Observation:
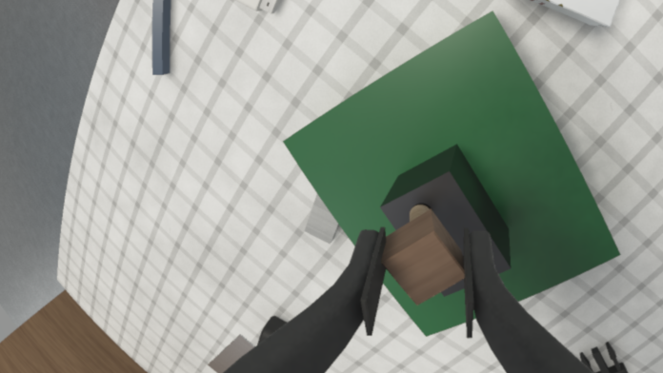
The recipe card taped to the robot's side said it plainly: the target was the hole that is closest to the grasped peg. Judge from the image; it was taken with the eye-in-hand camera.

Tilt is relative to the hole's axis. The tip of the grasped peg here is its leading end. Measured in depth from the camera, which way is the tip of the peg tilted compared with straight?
Away from the camera

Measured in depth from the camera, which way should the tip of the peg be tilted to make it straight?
Toward the camera

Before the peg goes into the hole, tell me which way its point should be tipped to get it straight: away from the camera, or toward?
Toward

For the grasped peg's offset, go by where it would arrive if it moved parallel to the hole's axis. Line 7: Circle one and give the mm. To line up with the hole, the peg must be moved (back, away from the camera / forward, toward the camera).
Back, away from the camera, 1.5 mm

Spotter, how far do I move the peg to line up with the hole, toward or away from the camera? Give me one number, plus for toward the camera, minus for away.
-1.5 mm

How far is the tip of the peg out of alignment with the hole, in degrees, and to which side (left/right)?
9 degrees, left

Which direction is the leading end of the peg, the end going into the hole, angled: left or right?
left

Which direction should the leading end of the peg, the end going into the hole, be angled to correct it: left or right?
right
